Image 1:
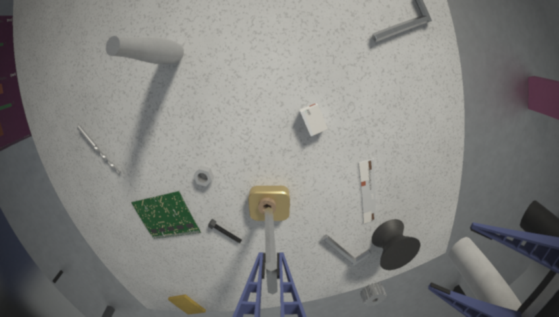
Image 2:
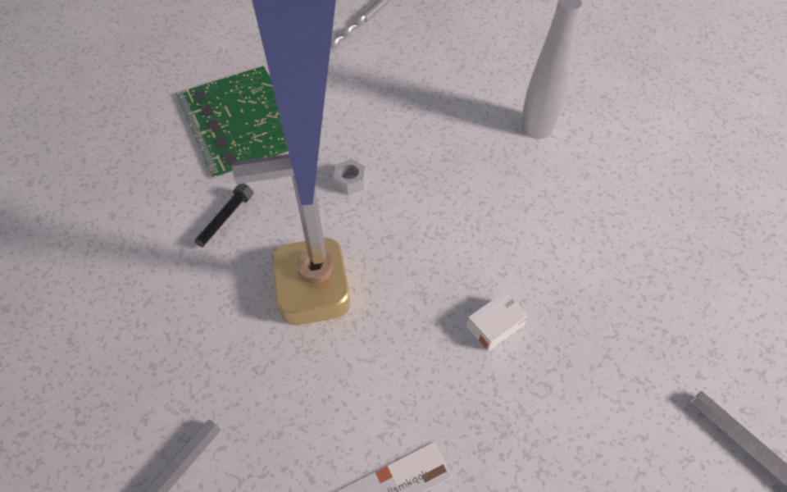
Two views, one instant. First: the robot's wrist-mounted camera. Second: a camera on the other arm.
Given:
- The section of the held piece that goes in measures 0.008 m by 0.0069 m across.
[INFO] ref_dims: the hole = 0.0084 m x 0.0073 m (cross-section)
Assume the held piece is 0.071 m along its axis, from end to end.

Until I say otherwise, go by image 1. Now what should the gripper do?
Swing the held piece's rear end 3° left, pivoting on its leading end. Shift the held piece 2 mm left and 2 mm to the far side. Then slide it straight in.
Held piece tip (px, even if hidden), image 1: (268, 210)
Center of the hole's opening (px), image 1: (267, 208)
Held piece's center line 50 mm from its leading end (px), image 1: (270, 251)
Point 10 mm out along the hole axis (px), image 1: (266, 214)
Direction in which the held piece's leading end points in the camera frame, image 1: [-0.07, -0.37, 0.93]
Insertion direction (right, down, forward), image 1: [-0.02, -0.37, 0.93]
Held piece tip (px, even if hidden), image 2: (317, 257)
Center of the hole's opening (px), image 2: (314, 263)
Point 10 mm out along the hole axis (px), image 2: (311, 251)
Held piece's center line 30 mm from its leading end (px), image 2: (310, 220)
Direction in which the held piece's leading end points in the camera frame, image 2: [-0.02, 0.52, 0.85]
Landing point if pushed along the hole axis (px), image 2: (319, 265)
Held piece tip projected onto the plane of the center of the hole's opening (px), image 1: (269, 206)

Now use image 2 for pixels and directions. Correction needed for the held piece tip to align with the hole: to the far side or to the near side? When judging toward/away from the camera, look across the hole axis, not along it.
Far side

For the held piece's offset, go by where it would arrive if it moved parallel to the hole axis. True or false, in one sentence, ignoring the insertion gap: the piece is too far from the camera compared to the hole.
False, it is not too far from the camera.
